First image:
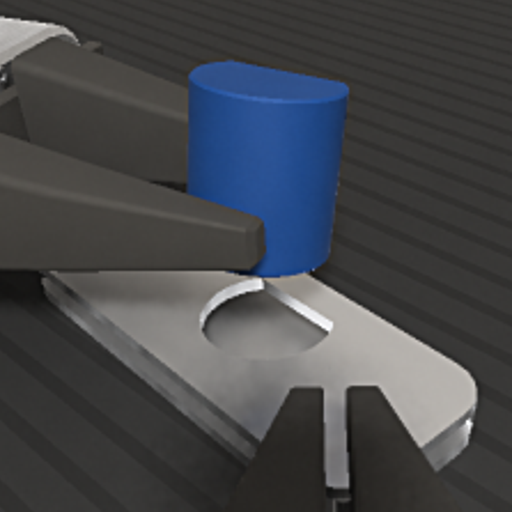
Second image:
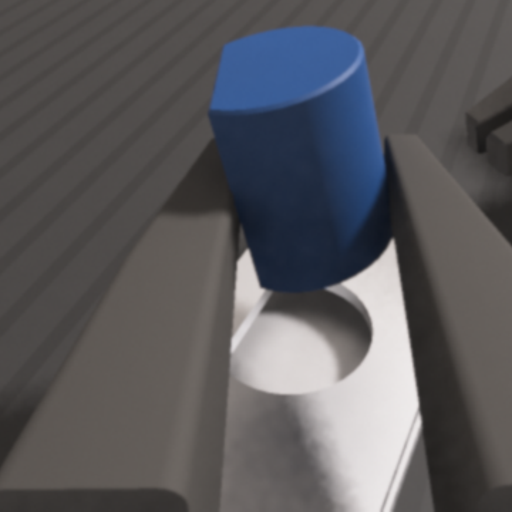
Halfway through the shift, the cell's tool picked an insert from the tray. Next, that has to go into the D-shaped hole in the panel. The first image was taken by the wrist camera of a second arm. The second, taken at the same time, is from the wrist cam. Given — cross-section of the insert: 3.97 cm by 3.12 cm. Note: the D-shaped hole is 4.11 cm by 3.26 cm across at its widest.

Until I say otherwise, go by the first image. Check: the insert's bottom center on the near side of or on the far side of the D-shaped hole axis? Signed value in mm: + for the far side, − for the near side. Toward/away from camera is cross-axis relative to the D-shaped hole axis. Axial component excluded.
-5.1
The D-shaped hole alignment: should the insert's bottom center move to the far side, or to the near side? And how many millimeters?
5.1 mm to the far side
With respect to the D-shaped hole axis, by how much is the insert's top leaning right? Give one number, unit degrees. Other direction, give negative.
7.2
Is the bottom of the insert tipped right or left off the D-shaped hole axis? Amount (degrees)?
7.2° left
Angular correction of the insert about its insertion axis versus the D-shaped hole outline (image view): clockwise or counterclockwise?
clockwise
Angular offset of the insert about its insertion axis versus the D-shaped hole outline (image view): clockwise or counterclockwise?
counterclockwise
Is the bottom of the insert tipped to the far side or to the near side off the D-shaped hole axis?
Near side
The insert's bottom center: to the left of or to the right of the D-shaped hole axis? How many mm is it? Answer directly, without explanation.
1.2 mm left
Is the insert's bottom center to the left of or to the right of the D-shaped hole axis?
Left
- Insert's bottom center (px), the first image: (258, 246)
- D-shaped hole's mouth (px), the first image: (267, 316)
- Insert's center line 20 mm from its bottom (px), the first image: (263, 176)
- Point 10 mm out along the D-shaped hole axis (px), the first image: (265, 289)
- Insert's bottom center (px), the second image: (310, 236)
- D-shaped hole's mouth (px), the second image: (291, 327)
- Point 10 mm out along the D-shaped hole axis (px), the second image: (290, 298)
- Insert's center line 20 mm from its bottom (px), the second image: (292, 165)
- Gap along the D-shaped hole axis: 28.2 mm
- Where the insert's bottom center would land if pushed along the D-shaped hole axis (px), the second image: (311, 323)
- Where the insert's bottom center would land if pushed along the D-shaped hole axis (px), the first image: (264, 326)
